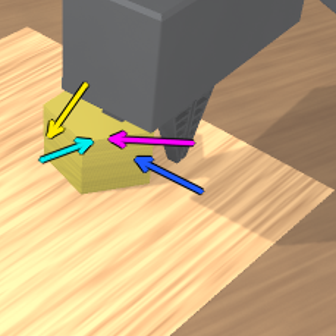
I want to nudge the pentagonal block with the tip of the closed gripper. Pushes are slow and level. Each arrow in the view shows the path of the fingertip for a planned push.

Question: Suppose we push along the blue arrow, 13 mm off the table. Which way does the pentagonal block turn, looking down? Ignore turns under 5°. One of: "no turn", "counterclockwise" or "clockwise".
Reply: no turn

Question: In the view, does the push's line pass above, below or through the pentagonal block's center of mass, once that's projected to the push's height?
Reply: Through it

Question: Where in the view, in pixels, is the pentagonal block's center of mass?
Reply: [103, 134]

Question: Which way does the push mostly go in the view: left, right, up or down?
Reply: left

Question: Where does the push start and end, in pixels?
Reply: From [201, 191] to [137, 159]
